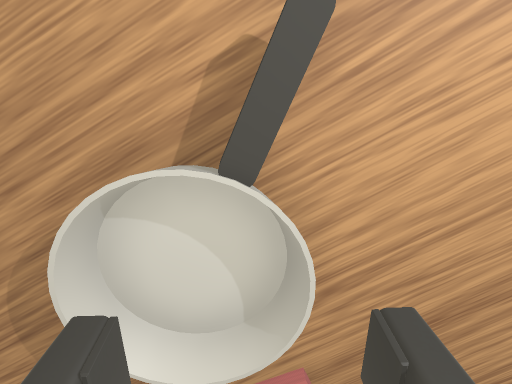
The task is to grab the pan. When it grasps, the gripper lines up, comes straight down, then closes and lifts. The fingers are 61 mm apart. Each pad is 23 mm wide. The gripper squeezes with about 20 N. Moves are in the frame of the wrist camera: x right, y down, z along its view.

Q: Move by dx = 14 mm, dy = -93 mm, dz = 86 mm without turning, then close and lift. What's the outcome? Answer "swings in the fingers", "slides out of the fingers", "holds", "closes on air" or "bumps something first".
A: swings in the fingers
